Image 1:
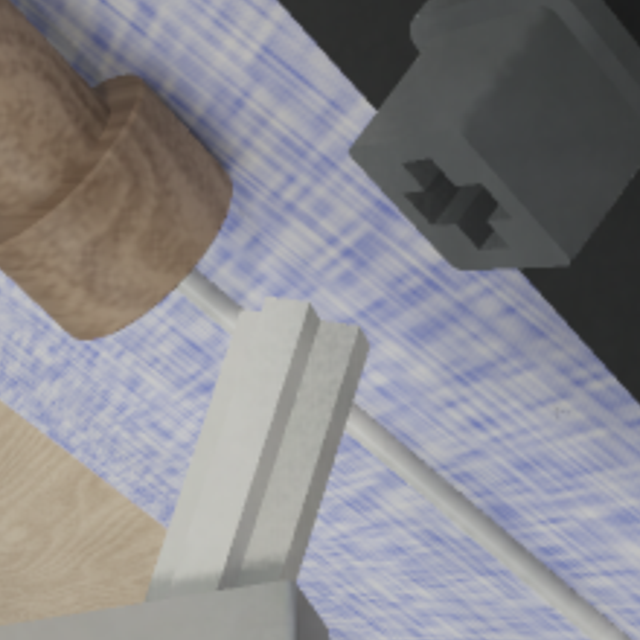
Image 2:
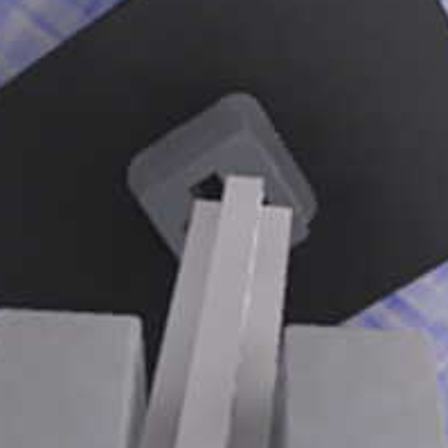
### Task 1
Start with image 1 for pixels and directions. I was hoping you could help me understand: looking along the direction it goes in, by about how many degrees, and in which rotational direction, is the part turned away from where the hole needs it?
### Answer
35.6° clockwise
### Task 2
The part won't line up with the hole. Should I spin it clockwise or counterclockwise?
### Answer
Spin it 35.6° counterclockwise.
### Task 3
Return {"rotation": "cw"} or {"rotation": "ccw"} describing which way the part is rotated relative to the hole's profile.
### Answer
{"rotation": "cw"}
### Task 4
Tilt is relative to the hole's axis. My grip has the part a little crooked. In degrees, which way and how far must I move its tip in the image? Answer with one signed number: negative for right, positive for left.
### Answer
-17.9°
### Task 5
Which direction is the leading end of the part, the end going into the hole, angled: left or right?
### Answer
left
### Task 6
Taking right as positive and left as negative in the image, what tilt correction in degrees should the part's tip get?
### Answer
17.9°
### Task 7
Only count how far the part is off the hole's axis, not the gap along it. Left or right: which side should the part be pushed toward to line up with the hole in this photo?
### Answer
right
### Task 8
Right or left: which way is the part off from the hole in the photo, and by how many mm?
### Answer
Left, 3.5 mm
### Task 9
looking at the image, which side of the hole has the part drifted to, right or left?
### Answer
left
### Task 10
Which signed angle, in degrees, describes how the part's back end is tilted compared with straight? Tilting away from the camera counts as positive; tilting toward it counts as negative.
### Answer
-2.7°
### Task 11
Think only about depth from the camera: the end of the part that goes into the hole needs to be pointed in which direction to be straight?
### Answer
Toward the camera
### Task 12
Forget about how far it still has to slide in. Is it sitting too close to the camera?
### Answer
No
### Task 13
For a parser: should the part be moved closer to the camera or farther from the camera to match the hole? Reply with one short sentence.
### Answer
It should be moved closer to the camera.
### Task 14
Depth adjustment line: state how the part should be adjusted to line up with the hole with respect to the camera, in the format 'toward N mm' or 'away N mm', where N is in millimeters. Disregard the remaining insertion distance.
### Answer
toward 0.6 mm
